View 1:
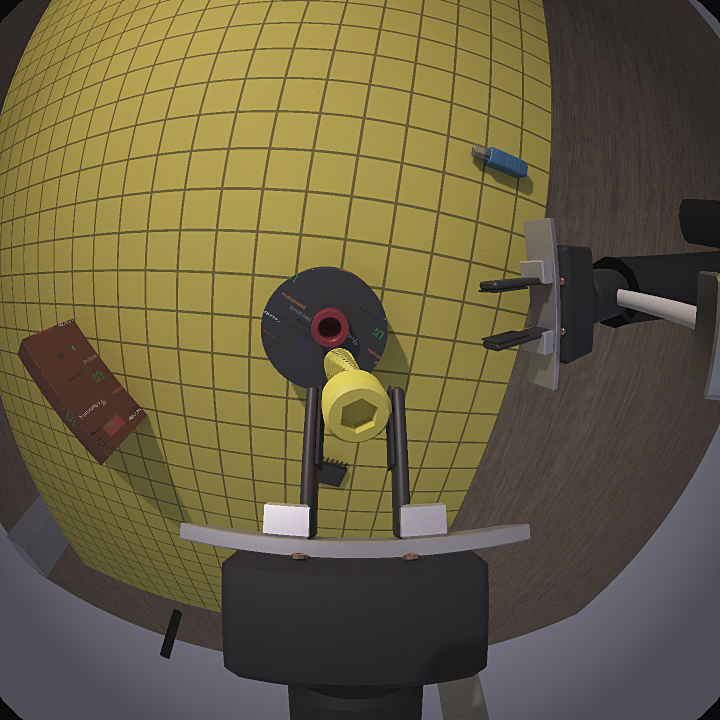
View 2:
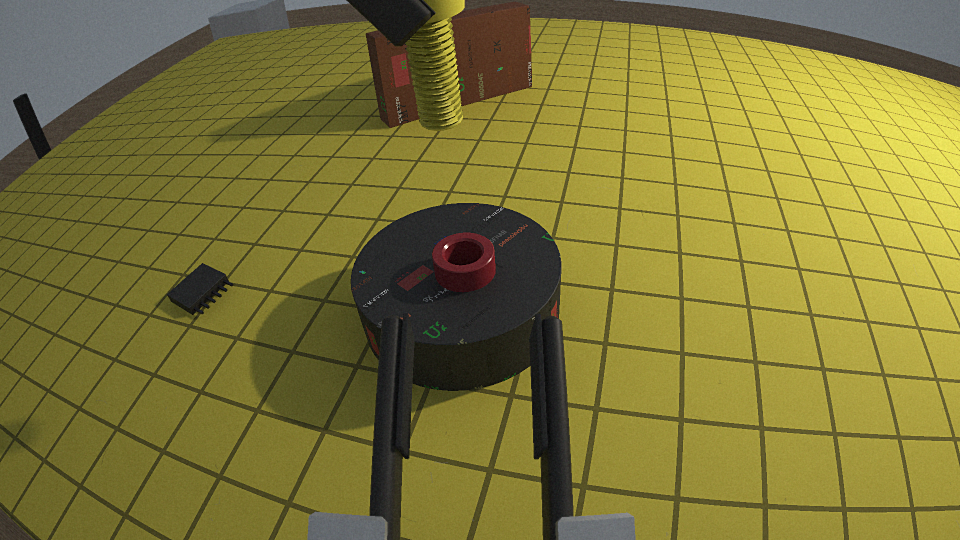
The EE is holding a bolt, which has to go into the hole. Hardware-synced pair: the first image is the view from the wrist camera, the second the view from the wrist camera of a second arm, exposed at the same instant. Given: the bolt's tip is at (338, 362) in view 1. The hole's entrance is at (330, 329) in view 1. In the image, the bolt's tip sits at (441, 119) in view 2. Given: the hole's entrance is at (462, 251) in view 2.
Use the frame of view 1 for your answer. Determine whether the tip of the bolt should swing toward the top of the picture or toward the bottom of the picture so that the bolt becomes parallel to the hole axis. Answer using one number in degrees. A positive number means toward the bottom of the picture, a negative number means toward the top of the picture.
0
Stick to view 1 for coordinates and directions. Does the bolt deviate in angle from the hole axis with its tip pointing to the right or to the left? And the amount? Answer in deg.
Left, 7 degrees
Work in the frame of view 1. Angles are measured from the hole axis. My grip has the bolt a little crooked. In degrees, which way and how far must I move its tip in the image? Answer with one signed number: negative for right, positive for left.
-7°
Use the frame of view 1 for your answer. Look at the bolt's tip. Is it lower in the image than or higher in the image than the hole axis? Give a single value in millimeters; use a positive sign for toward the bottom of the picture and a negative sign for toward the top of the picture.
0.9
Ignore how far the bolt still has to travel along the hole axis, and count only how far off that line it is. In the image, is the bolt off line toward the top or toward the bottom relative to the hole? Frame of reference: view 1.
Toward the bottom
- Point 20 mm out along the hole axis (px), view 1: (329, 336)
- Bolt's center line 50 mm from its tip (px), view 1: (356, 409)
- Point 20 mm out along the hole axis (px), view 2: (458, 213)
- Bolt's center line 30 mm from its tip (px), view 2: (430, 43)
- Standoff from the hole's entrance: 65.7 mm
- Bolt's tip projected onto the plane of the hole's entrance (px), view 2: (458, 260)
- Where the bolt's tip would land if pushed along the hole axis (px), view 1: (338, 330)
